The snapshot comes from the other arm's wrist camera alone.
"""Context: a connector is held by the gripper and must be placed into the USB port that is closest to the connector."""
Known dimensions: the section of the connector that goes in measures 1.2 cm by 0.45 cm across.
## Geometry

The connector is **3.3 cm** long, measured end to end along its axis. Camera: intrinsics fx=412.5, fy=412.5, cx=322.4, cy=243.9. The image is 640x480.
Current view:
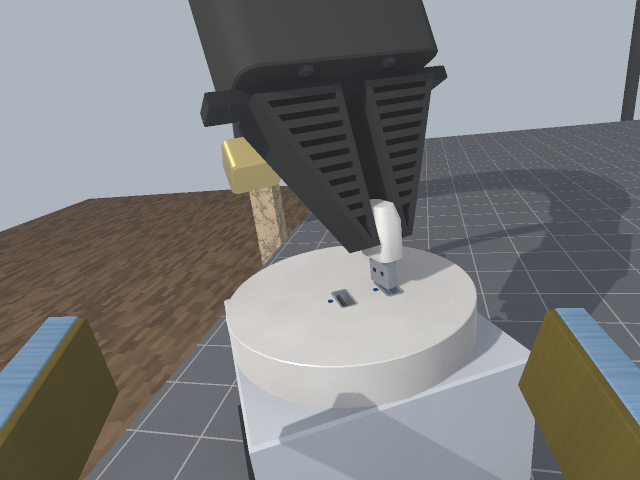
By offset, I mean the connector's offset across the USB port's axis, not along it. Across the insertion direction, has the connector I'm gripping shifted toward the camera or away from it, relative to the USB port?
It has shifted away from the camera.
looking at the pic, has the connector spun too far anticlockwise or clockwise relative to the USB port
anticlockwise
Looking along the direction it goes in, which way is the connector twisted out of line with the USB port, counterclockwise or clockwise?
It's twisted 10.3° counterclockwise out of line.
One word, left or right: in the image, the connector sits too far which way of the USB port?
left
